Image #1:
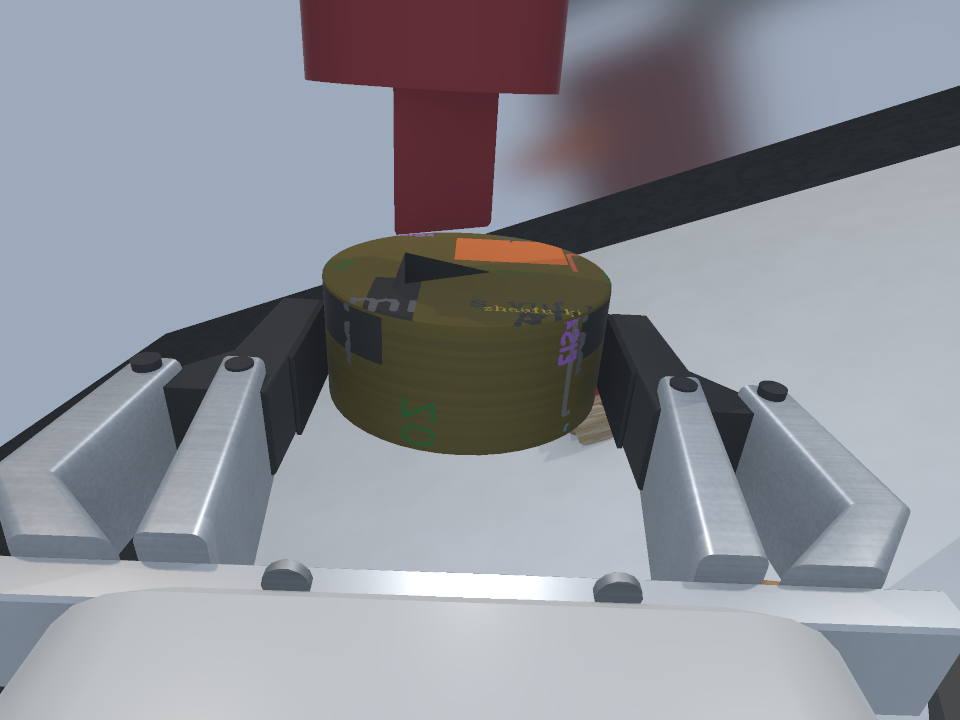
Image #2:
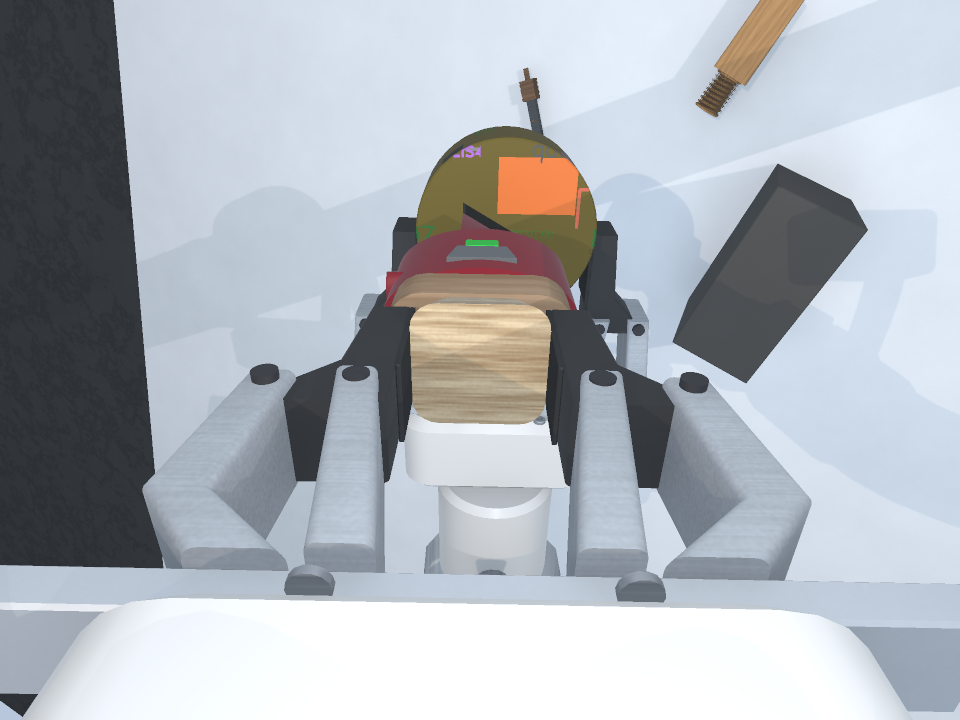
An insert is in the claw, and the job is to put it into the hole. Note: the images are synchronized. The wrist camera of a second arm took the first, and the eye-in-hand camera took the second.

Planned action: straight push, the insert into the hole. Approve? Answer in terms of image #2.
Yes. It's lined up and straight, so push it straight in.
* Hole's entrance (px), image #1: (430, 269)
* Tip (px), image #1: (430, 223)
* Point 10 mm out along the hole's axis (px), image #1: (430, 222)
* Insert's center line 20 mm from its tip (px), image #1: (432, 119)
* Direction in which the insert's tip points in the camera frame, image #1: [-0.05, 0.89, 0.44]
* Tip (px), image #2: (482, 245)
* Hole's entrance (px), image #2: (482, 236)
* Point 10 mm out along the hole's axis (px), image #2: (482, 245)
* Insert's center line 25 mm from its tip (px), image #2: (481, 271)
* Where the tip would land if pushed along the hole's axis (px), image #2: (482, 236)
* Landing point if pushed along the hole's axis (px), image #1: (430, 269)
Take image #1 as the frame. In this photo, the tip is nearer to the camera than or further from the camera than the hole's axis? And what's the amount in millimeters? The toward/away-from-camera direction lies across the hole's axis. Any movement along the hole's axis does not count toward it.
0.0 mm
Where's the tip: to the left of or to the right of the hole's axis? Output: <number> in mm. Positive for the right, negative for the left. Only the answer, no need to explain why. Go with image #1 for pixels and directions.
0.0
